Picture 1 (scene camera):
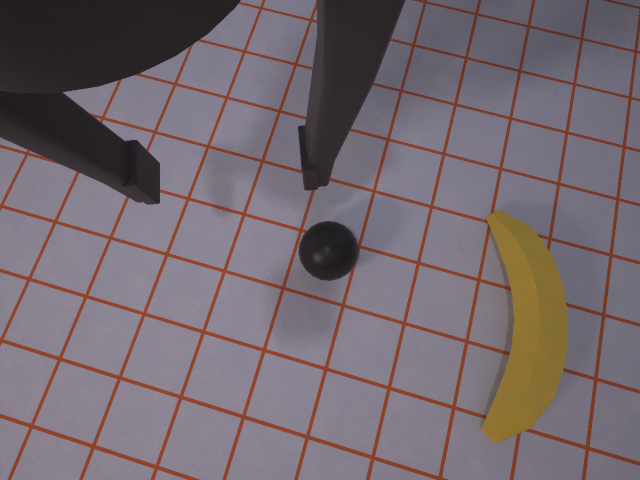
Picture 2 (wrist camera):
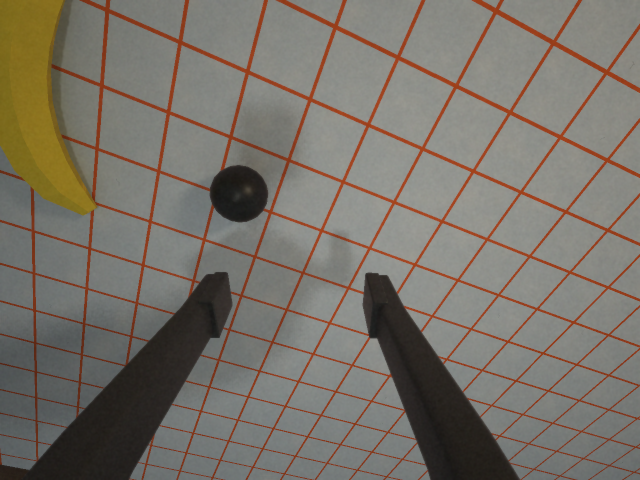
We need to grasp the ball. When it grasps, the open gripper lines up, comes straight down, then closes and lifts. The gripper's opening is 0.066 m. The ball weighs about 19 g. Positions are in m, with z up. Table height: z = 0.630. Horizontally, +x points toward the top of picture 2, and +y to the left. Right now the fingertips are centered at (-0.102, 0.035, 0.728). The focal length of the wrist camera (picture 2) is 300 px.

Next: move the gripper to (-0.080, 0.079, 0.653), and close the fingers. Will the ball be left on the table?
No.
